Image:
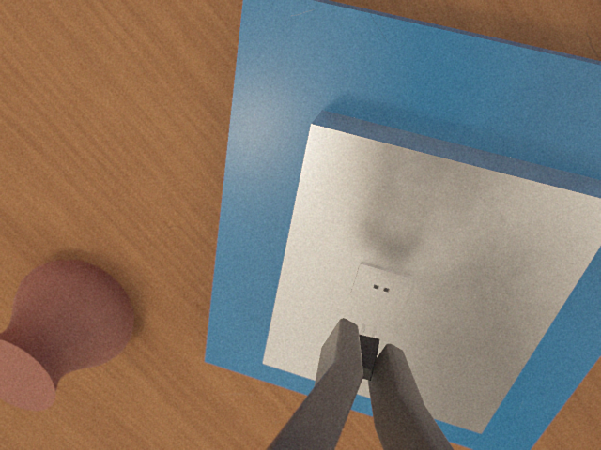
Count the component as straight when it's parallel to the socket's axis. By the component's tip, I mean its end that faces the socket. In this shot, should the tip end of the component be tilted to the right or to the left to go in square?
It should be tilted to the left.
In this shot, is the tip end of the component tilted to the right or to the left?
It's tilted to the right.
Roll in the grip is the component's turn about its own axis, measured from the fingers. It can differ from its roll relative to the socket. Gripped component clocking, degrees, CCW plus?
+27°
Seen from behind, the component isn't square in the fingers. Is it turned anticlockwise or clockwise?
anticlockwise
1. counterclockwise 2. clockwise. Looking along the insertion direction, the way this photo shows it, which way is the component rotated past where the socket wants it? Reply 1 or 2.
1
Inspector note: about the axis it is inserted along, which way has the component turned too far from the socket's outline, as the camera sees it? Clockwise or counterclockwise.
counterclockwise
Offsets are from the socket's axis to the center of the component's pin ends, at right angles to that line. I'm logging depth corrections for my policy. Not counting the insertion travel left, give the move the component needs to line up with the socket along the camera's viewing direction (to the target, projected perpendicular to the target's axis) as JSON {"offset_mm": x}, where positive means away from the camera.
{"offset_mm": -2}
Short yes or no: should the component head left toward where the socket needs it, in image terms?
No
